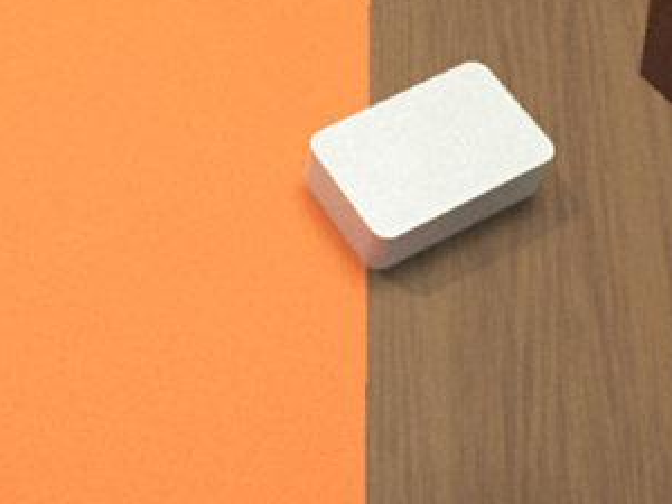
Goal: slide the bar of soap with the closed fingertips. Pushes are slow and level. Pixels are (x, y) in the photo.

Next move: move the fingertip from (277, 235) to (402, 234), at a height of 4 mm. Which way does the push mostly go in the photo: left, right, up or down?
right

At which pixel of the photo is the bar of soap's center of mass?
(426, 163)

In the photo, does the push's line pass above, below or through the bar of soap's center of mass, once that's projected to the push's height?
Below it

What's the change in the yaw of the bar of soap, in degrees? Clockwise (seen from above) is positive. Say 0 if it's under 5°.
-19
